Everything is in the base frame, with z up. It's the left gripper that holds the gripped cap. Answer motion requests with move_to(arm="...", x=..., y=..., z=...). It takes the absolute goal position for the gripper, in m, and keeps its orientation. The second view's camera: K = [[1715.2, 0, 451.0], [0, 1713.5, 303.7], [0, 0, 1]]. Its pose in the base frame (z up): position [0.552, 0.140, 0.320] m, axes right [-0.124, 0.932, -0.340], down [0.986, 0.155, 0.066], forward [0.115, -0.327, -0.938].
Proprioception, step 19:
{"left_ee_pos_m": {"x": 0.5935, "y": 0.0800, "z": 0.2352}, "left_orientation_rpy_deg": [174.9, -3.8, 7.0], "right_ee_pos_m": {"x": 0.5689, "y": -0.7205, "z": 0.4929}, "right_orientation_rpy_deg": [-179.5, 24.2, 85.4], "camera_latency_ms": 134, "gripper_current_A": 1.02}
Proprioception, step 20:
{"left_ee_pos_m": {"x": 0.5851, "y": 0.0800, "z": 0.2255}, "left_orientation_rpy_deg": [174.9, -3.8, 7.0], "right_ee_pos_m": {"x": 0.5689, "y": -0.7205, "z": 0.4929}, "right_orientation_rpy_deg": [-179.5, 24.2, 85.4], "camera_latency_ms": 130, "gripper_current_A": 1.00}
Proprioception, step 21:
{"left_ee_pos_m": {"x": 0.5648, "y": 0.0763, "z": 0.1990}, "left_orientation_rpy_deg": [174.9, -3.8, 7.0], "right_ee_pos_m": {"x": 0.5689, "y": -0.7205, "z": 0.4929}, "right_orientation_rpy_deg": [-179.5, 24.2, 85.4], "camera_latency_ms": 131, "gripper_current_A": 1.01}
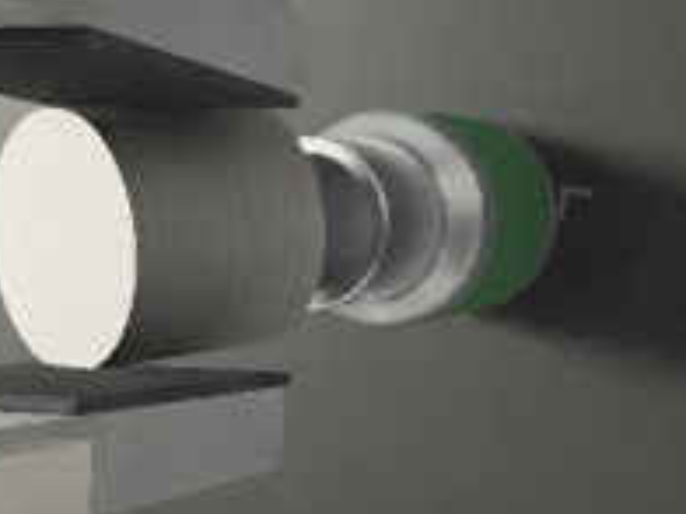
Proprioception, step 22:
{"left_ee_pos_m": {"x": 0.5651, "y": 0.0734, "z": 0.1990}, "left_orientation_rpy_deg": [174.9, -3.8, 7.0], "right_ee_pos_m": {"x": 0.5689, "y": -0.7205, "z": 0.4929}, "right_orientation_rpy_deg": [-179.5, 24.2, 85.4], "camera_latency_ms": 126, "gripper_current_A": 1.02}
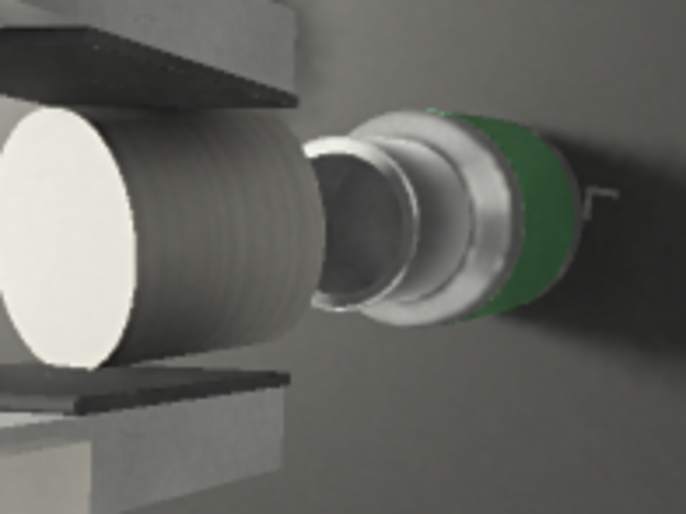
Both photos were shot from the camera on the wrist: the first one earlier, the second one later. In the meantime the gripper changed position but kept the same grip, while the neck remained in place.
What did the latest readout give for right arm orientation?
[-179.5, 24.2, 85.4]

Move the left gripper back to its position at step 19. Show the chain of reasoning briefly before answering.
Now at {"x": 0.5651, "y": 0.0734, "z": 0.1990}
Move by {"x": 0.0284, "y": 0.0066, "z": 0.0362}
x: 0.5651 + 0.0284 = 0.5935
y: 0.0734 + 0.0066 = 0.0800
z: 0.1990 + 0.0362 = 0.2352
So: move_to(arm="left", x=0.5935, y=0.0800, z=0.2352)
